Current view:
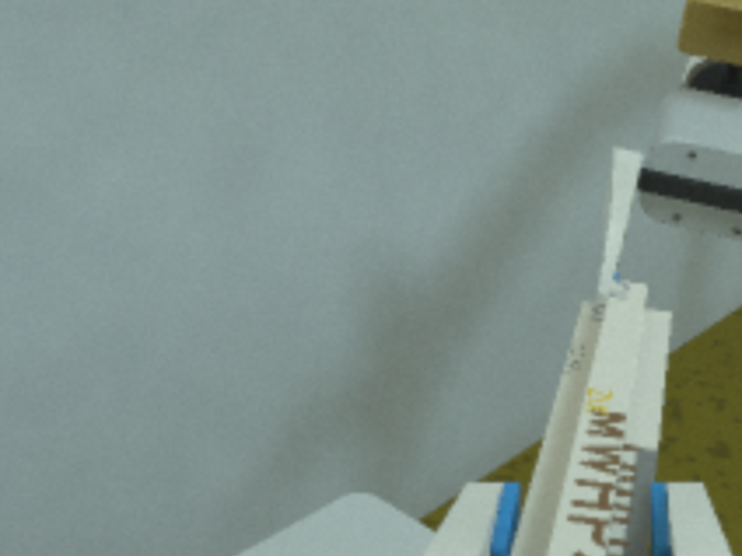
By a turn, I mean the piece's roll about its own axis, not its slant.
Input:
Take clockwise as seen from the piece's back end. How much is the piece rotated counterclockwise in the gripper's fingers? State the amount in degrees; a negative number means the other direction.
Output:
-5
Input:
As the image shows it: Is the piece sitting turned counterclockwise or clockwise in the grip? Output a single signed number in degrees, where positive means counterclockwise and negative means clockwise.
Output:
-5
